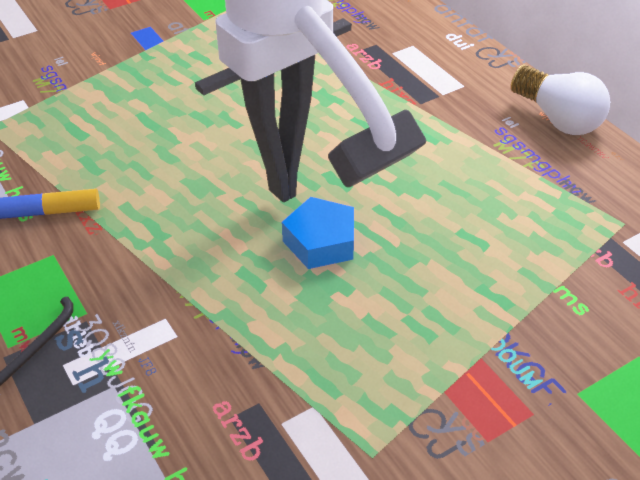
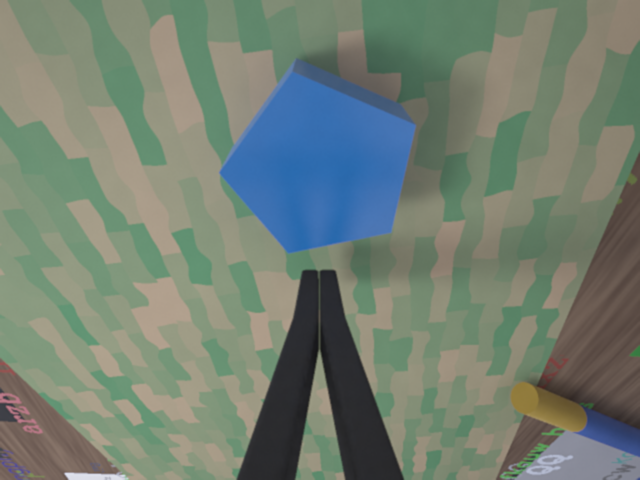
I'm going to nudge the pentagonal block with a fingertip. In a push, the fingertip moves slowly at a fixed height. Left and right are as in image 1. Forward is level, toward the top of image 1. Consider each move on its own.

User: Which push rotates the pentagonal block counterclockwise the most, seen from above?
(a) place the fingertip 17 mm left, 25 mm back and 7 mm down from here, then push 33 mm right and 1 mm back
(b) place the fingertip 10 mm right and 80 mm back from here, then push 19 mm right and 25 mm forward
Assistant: (b)

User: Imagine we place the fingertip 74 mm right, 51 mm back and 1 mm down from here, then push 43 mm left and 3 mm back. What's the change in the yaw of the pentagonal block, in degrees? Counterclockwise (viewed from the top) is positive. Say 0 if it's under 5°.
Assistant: -40

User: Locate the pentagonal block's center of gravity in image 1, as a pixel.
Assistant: (321, 232)

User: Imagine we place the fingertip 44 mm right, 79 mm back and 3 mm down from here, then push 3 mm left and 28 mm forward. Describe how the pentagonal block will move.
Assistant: It slides, and turns counterclockwise by about 20° (seen from above).

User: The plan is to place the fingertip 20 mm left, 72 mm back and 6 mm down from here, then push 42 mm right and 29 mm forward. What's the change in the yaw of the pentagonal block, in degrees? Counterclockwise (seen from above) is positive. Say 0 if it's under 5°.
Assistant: 0

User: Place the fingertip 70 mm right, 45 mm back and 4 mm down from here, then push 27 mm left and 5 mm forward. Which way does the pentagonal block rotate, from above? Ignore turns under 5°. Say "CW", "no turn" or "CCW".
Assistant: no turn

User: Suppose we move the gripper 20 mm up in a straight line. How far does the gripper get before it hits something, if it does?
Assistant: All the way
